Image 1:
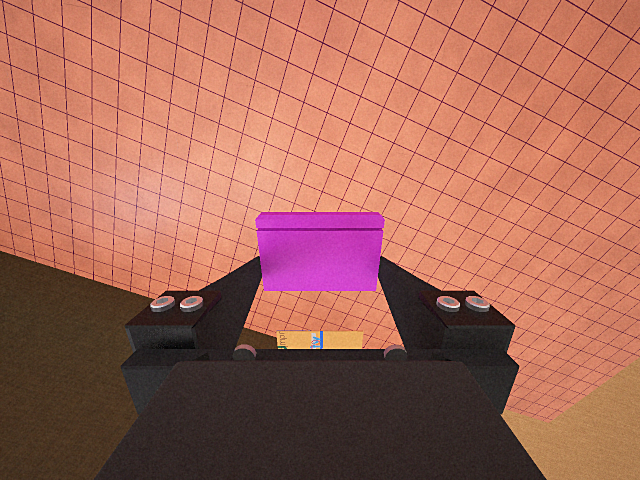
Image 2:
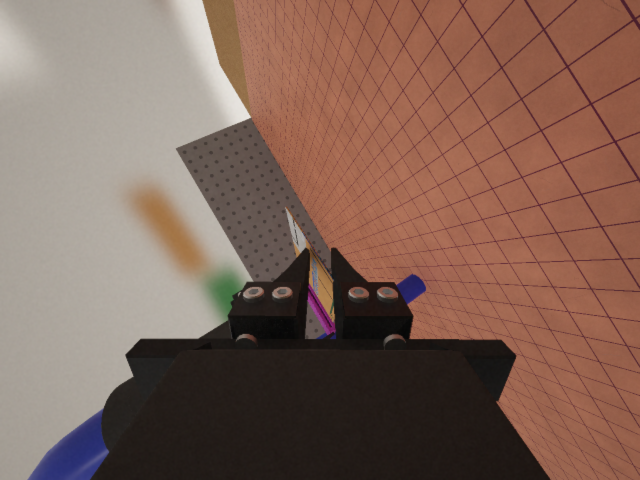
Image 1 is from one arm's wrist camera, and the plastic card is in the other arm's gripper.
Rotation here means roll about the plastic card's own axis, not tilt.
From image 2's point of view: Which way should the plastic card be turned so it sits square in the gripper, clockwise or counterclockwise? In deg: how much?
31° clockwise
